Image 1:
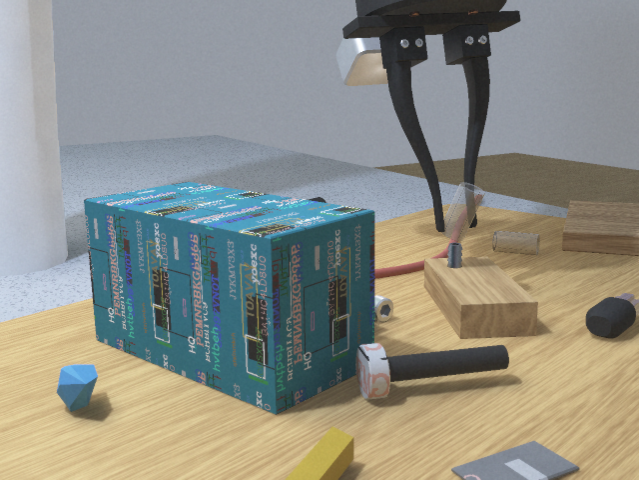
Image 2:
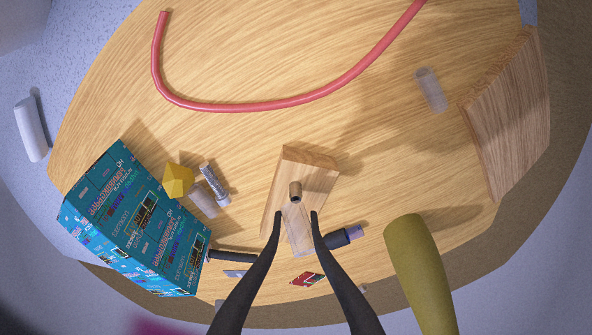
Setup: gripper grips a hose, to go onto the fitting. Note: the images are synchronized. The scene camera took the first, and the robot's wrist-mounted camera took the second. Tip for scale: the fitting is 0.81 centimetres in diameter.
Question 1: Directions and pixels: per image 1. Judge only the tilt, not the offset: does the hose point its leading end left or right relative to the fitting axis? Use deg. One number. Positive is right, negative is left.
-21

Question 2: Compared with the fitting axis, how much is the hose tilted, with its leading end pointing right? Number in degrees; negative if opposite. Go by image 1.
-21

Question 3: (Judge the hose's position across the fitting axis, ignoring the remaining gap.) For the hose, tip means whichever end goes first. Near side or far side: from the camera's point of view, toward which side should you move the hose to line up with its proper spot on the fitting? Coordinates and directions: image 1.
Far side

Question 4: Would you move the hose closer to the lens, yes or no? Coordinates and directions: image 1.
No

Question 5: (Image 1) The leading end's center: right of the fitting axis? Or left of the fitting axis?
Left

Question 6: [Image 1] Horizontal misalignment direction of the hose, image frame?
left

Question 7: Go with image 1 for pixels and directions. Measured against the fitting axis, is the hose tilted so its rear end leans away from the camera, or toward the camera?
Toward
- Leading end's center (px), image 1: (451, 234)
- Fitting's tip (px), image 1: (455, 244)
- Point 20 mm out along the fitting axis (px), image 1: (456, 207)
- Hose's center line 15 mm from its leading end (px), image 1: (462, 210)
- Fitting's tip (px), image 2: (295, 199)
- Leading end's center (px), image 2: (291, 206)
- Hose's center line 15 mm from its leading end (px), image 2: (299, 230)
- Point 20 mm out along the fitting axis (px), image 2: (297, 226)
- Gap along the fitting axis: 5.3 mm
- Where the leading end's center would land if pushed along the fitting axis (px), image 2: (291, 200)
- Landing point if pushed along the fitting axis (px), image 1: (451, 244)

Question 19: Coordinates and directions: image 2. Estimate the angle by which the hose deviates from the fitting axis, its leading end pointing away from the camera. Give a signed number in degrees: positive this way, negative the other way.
-18

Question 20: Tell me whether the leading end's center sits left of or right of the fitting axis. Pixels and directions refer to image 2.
Left

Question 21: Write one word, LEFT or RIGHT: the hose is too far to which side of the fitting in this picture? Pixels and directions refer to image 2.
LEFT
